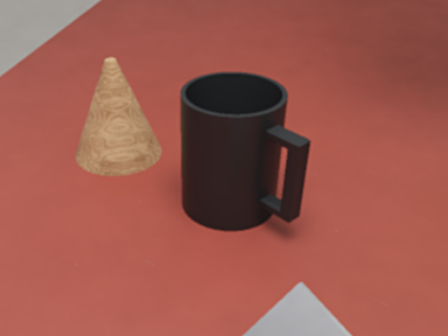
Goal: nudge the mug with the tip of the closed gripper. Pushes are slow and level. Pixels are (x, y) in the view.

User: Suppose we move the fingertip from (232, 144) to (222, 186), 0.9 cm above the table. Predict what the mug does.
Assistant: It slides, and turns counterclockwise by about 25° (seen from above).

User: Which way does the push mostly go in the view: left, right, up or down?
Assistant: down
